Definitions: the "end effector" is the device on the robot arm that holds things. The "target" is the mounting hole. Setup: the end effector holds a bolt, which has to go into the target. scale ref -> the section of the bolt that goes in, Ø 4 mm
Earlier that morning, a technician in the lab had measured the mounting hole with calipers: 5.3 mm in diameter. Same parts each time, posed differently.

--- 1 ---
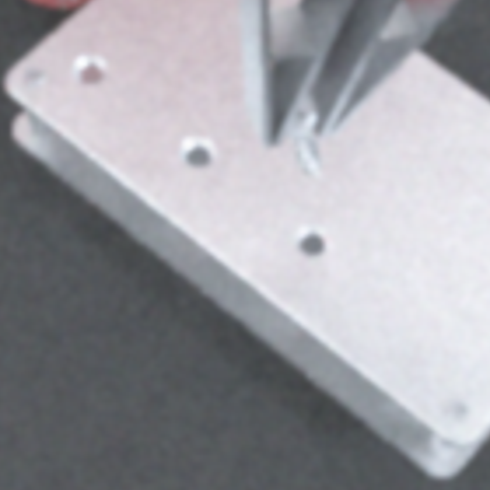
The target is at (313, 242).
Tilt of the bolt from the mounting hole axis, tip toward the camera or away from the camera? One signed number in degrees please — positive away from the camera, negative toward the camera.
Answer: 14.3
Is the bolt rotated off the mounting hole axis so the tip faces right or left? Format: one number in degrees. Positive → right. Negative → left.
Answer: 8.9
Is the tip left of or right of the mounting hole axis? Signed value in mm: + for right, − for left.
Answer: -3
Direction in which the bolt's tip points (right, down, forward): [0.16, 0.21, 0.97]

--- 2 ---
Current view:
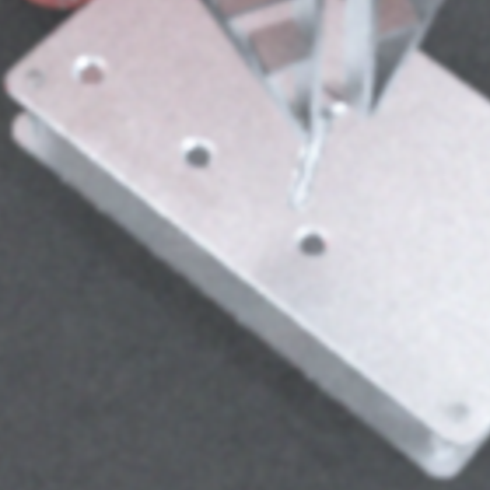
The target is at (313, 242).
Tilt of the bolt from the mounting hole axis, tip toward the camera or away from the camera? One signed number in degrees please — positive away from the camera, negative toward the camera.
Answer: -12.3
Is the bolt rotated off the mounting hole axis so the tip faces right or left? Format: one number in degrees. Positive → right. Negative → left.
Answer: -5.4
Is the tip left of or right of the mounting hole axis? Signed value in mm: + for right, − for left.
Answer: -5
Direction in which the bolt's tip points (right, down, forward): [-0.17, 0.58, 0.80]

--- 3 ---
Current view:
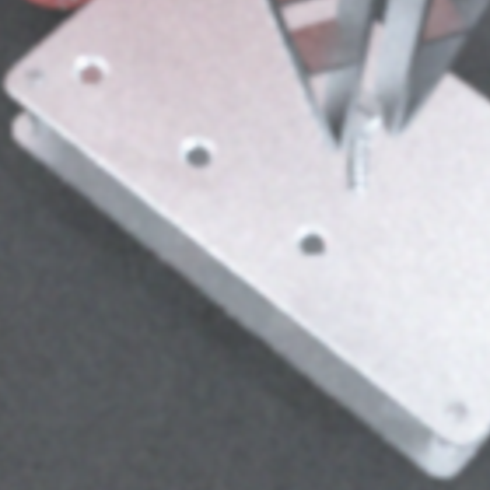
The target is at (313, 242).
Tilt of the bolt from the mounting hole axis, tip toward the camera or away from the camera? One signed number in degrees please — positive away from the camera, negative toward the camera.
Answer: 6.7
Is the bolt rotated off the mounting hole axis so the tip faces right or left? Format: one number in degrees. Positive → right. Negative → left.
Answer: 4.5
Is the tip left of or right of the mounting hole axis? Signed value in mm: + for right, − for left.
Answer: 6
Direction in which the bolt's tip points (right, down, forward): [0.06, 0.32, 0.94]

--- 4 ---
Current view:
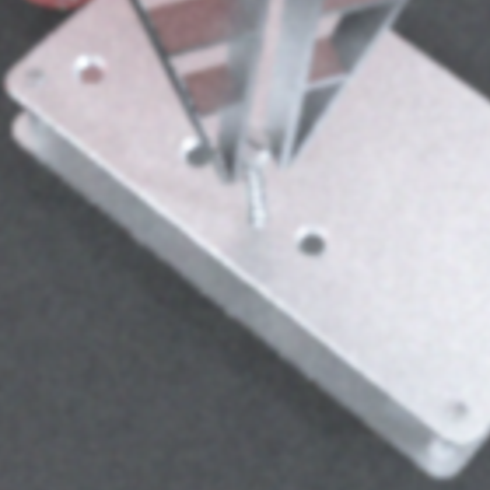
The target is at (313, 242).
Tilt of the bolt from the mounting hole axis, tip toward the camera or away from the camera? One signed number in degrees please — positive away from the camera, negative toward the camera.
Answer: 2.9
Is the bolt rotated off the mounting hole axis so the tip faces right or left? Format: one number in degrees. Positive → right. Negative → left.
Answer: 5.2
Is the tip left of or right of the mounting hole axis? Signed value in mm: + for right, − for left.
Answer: -11
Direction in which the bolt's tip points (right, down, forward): [0.05, 0.38, 0.92]

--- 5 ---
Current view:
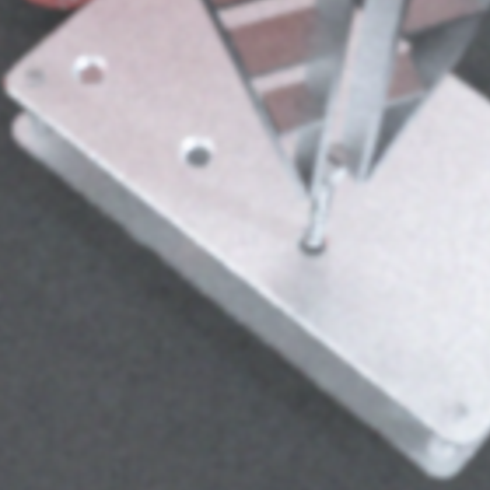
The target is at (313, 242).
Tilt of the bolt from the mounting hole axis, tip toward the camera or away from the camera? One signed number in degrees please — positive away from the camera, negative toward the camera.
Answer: 0.0
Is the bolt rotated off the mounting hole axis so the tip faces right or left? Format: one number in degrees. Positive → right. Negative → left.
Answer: 0.0
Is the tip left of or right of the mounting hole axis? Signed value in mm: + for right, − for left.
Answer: 0
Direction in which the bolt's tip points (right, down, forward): [-0.04, 0.41, 0.91]

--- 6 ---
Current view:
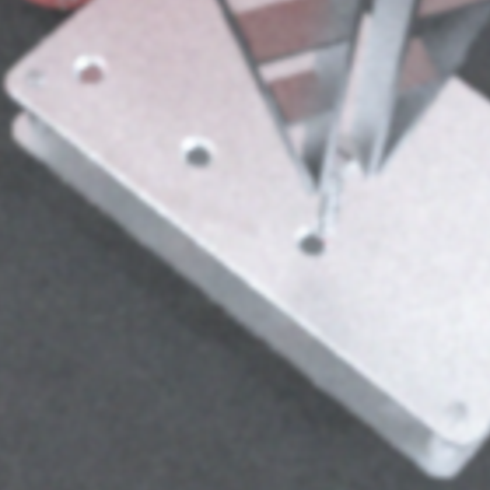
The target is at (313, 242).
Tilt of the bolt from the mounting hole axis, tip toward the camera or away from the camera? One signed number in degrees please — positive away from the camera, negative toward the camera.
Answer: 2.1
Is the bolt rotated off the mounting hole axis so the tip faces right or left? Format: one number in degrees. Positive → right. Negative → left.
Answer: 0.8
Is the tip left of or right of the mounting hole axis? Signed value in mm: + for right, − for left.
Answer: 2
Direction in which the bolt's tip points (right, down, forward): [-0.02, 0.38, 0.92]
